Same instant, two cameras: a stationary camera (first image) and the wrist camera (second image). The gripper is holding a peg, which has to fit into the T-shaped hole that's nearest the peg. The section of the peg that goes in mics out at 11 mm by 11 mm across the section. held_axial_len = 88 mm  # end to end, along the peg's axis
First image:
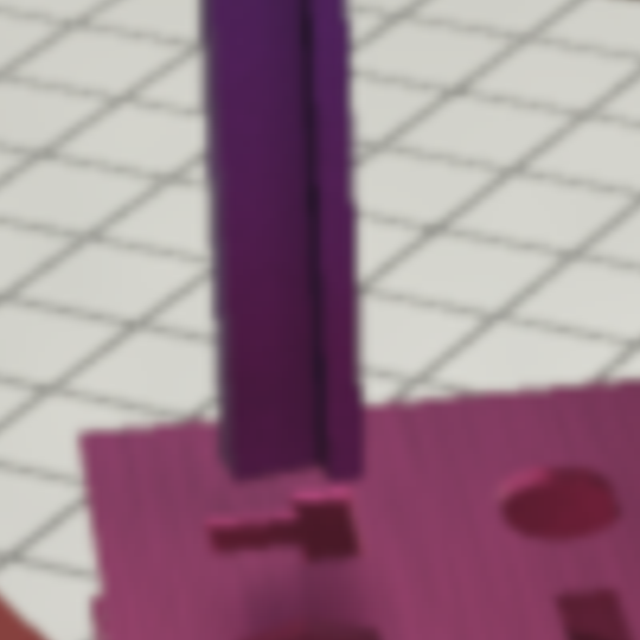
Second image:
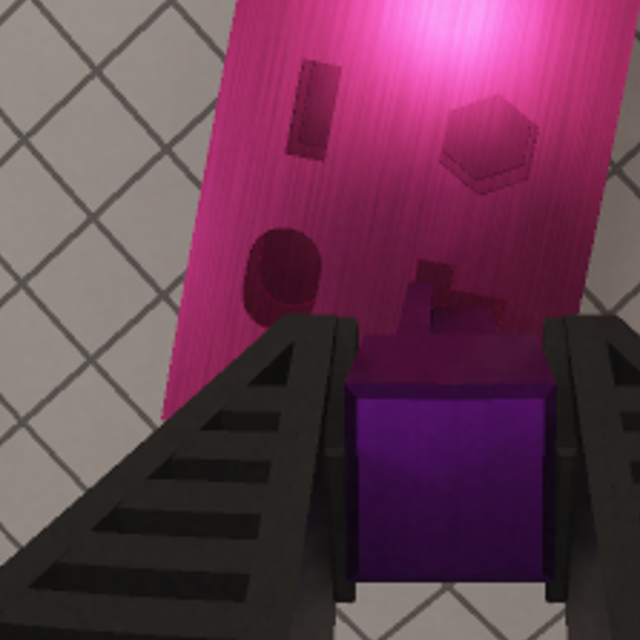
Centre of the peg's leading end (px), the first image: (287, 463)
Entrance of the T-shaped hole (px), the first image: (283, 529)
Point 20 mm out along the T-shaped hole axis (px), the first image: (270, 321)
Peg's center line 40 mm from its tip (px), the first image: (270, 53)
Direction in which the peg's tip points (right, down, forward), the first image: [0.00, 0.90, 0.43]
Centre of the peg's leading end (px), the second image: (450, 323)
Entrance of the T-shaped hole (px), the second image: (455, 314)
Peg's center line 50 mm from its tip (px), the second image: (450, 393)
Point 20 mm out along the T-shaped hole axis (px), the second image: (455, 348)
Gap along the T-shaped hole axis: 6 mm
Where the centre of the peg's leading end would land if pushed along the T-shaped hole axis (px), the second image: (450, 313)
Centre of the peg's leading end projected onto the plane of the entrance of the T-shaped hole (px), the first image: (291, 529)

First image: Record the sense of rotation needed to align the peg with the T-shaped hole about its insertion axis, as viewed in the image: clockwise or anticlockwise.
clockwise

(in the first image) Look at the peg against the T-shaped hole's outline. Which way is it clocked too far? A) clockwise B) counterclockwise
B

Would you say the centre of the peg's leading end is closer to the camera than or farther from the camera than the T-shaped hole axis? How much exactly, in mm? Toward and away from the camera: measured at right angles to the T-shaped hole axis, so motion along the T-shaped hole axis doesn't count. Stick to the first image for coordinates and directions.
0 mm

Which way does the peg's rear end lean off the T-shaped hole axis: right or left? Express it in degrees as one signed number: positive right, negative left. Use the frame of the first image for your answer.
1

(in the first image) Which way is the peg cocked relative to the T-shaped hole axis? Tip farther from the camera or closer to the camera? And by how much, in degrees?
Farther, 4 deg
